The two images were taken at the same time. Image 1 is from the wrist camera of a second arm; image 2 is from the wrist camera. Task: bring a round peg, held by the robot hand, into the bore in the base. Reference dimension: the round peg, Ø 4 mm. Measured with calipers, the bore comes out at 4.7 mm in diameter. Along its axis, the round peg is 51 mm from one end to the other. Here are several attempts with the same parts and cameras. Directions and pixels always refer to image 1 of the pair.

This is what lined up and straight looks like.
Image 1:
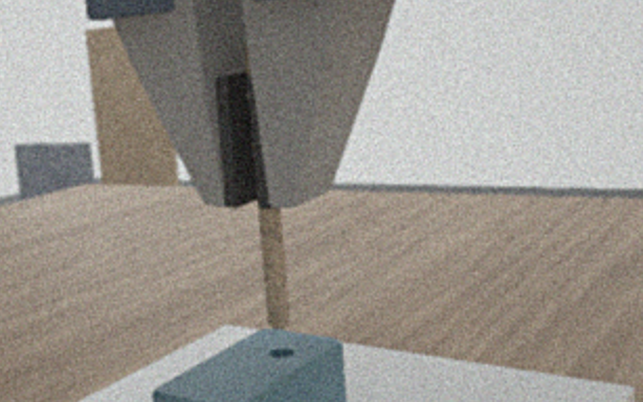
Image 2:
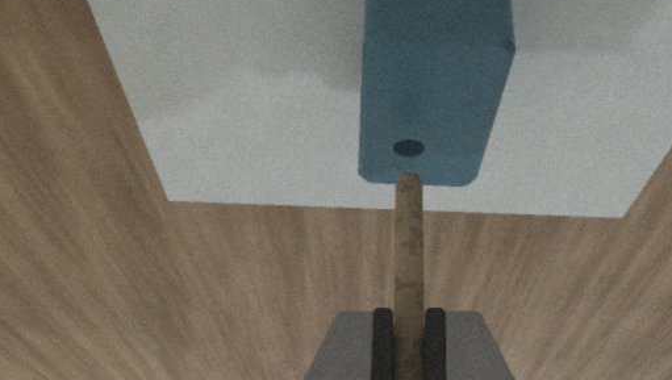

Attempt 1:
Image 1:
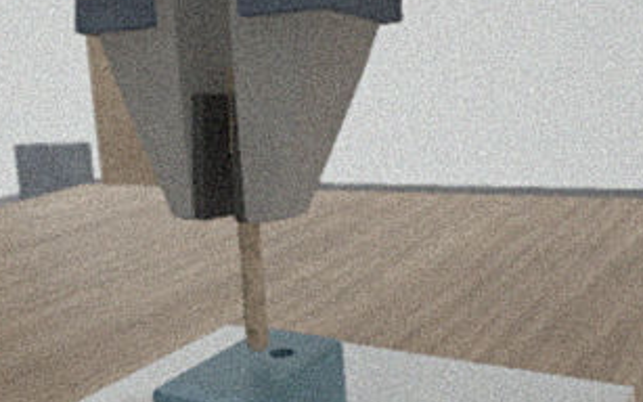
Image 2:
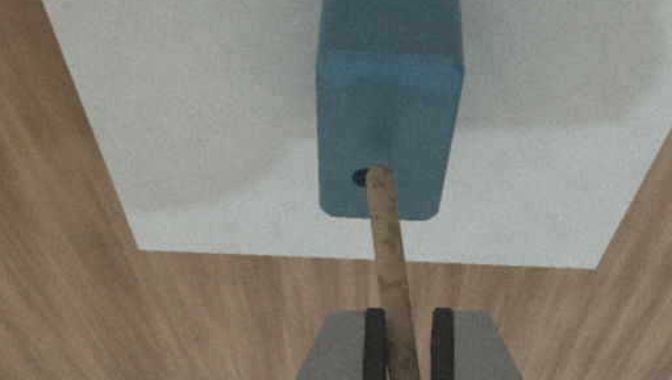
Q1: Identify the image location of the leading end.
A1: [258, 351]
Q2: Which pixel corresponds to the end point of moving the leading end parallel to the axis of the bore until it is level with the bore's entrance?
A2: [259, 361]
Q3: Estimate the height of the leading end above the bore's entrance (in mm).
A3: 1.8 mm

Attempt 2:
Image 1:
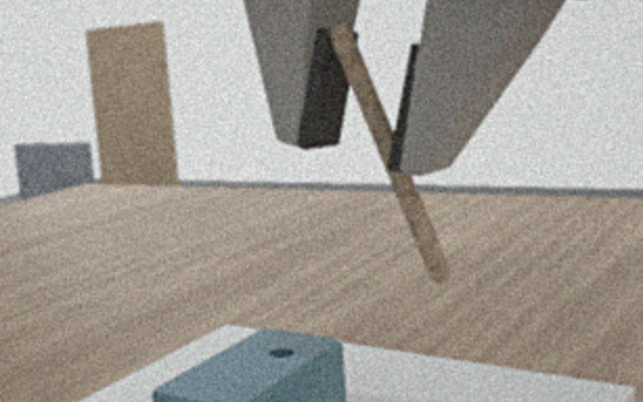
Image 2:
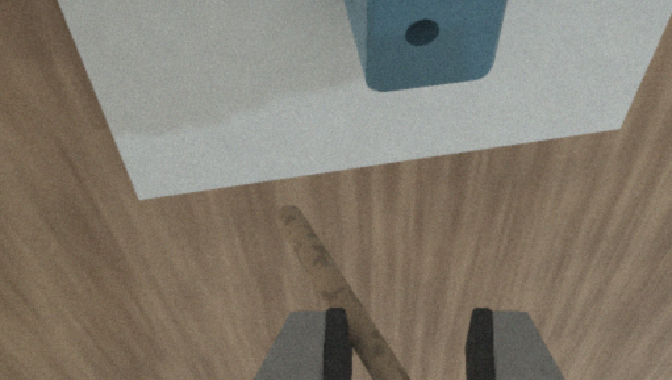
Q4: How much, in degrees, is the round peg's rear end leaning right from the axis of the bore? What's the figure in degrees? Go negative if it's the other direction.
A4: -18
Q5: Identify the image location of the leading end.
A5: [443, 282]
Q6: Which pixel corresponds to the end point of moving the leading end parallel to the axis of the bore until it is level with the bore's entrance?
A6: [446, 327]
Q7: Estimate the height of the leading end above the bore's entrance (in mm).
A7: 8.8 mm

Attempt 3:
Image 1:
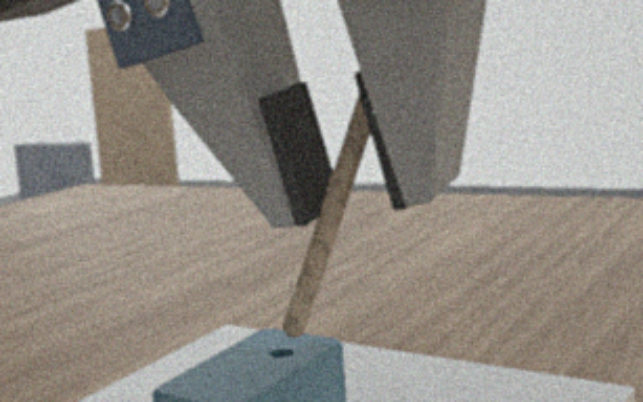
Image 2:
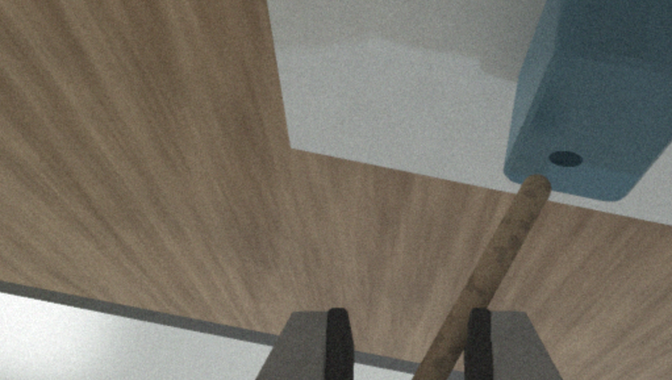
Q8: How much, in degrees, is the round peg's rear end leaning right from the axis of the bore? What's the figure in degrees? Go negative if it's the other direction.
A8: 22
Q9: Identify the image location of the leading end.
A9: [290, 336]
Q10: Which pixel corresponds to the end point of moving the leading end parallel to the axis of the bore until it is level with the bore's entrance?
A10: [292, 357]
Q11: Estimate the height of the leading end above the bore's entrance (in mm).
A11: 3.8 mm
